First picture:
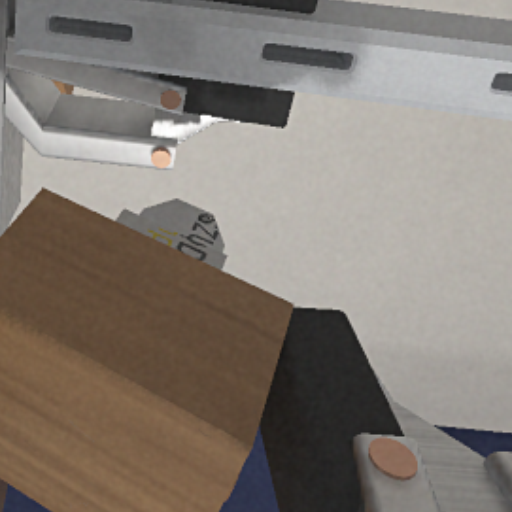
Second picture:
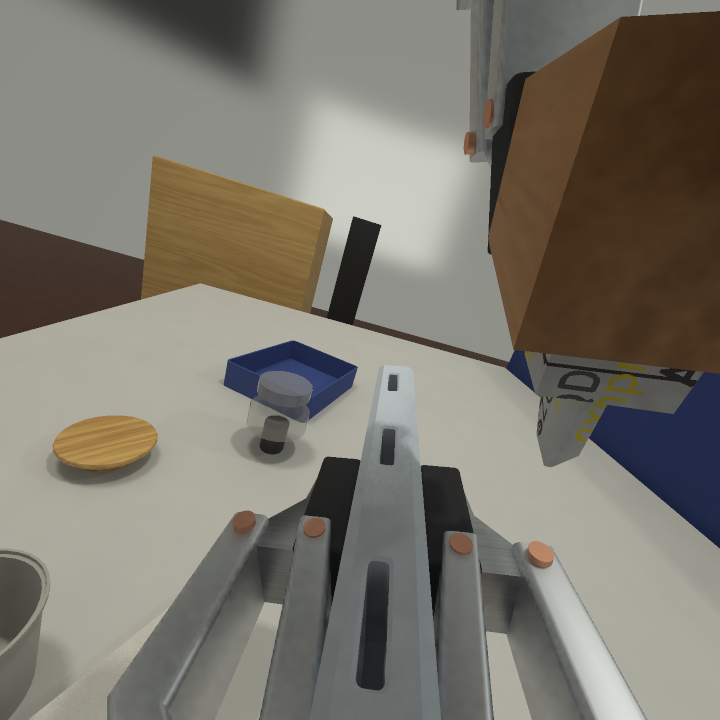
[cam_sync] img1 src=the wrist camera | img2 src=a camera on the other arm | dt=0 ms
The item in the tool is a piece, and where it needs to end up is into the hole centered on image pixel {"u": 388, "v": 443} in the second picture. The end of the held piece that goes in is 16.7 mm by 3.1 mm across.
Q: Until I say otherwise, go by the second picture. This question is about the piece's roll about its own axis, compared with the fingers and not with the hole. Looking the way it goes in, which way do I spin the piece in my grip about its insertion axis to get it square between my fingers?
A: Counterclockwise
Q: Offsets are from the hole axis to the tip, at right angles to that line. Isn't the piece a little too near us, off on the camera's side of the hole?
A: Yes
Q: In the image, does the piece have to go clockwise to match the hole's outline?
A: No.
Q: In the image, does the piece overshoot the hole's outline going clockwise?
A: Yes.
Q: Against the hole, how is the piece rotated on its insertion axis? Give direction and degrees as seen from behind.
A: Clockwise 7°
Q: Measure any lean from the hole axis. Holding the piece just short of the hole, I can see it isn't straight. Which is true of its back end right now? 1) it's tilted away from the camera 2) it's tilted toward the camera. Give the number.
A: 2
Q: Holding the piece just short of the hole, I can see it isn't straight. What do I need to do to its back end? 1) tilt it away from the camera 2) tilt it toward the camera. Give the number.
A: 1
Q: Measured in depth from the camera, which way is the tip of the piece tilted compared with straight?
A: Away from the camera
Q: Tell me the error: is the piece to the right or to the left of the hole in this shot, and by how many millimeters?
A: To the right, 33.4 millimeters
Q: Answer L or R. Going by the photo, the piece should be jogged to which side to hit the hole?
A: L
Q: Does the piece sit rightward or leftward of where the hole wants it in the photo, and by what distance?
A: Rightward, 33.4 mm
